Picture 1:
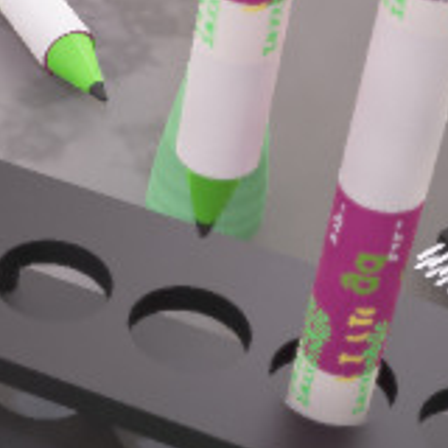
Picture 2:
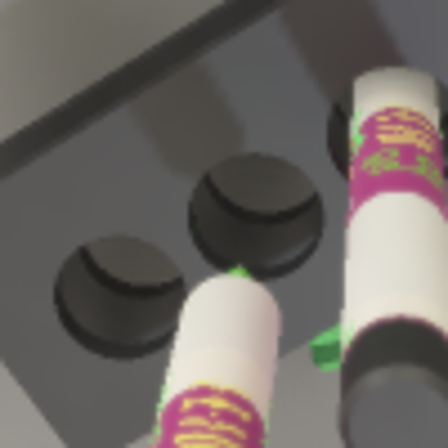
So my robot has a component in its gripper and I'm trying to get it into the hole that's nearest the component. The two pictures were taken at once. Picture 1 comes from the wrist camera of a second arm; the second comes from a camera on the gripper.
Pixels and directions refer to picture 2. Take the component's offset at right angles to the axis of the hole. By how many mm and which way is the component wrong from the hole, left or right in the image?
0.8 mm left

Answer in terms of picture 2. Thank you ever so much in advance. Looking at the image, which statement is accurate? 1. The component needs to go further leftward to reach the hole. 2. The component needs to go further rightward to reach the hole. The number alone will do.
2
